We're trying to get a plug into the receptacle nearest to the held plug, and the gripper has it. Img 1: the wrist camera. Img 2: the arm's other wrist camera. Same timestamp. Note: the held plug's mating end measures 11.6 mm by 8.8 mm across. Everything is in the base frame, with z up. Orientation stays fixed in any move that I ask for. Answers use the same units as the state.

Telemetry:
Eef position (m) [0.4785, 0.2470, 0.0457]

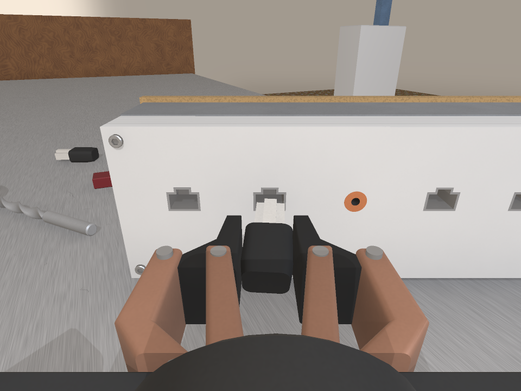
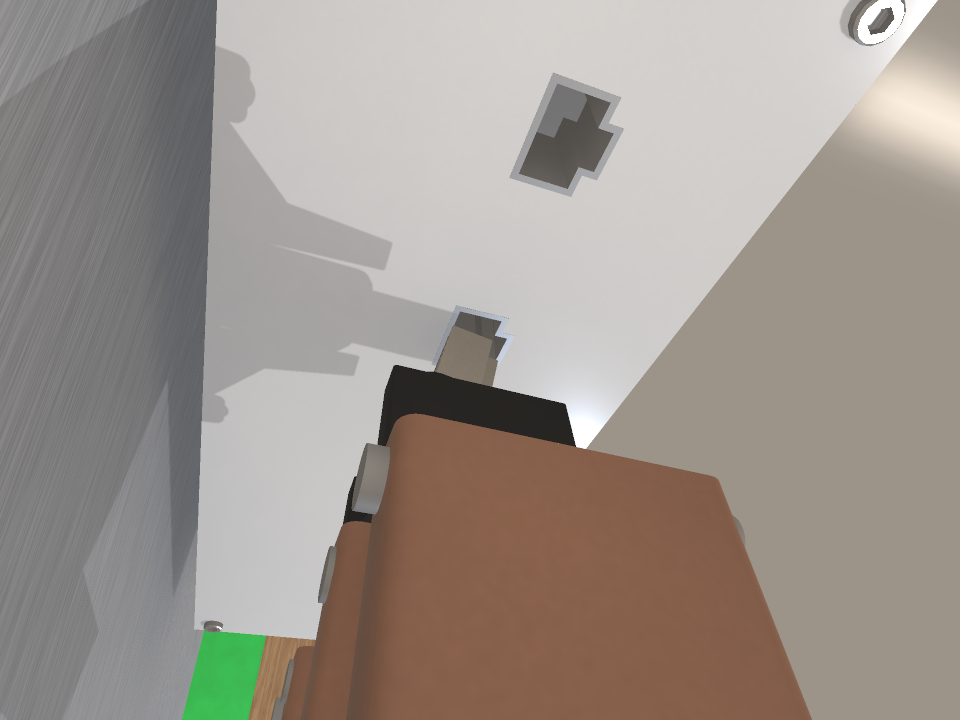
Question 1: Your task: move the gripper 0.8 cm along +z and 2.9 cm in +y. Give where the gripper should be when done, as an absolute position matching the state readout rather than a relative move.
[0.4785, 0.2760, 0.0537]
